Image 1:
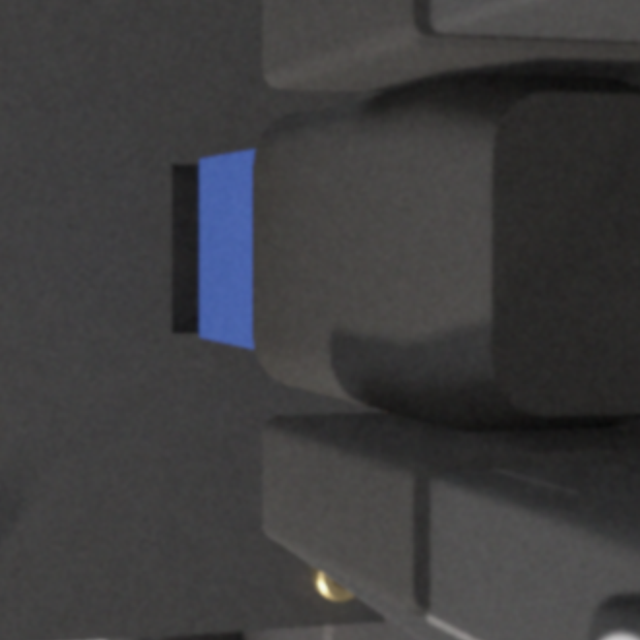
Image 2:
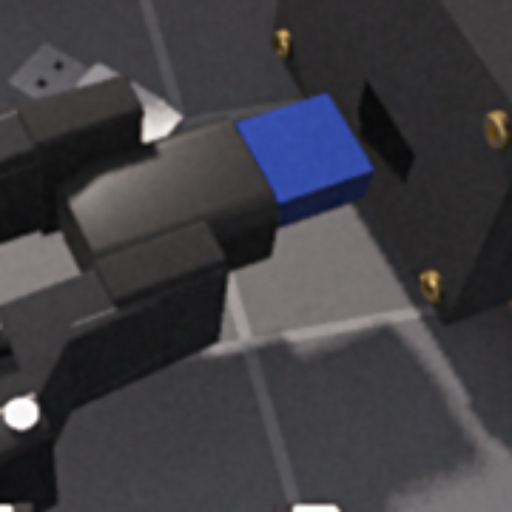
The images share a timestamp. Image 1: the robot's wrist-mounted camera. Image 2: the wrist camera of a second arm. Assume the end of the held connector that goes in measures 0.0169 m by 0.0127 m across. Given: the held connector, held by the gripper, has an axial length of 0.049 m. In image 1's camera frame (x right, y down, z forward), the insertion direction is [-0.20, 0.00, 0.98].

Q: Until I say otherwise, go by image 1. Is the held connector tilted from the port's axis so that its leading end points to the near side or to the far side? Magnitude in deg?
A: 0 degrees
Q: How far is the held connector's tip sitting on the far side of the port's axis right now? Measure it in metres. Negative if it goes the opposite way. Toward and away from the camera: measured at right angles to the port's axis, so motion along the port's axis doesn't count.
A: 0.000
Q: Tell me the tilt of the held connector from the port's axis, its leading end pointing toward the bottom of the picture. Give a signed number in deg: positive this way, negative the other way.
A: -1
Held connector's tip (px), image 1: [261, 248]
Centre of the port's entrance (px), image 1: [231, 248]
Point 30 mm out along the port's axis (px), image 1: [379, 247]
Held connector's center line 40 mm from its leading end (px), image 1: [514, 252]
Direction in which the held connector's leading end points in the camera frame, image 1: [-0.20, -0.01, 0.98]
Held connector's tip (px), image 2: [345, 153]
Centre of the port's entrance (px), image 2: [383, 140]
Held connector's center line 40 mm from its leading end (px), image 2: [127, 229]
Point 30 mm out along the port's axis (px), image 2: [224, 196]
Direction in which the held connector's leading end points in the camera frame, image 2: [0.91, -0.35, 0.20]
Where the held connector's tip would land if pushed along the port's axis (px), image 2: [383, 140]
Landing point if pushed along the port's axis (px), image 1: [231, 248]
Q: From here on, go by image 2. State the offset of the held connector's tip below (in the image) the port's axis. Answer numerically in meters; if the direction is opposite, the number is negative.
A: 0.000
